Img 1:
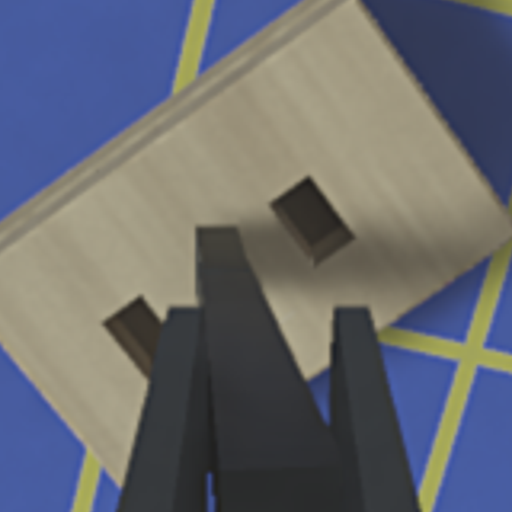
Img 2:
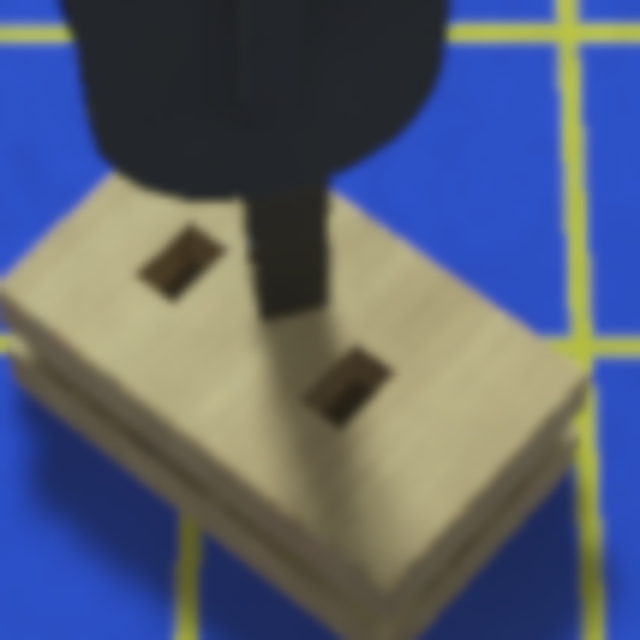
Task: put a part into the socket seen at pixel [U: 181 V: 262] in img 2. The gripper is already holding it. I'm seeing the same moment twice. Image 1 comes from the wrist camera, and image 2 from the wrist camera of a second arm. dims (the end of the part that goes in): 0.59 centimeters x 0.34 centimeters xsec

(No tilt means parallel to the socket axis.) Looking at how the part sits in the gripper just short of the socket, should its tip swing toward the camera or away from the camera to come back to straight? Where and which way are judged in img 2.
Its tip should swing 4° toward the camera.
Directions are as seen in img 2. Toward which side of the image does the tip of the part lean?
Right
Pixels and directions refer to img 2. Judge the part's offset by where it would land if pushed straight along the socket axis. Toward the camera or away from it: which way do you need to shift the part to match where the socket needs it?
Away
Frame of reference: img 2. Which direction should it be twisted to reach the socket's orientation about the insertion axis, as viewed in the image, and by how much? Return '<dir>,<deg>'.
counterclockwise,36
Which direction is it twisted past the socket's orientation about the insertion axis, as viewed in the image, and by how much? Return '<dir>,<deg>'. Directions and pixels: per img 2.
clockwise,36
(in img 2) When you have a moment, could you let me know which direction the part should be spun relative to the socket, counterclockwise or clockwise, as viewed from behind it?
Counterclockwise
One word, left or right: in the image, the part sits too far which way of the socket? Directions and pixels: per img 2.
right
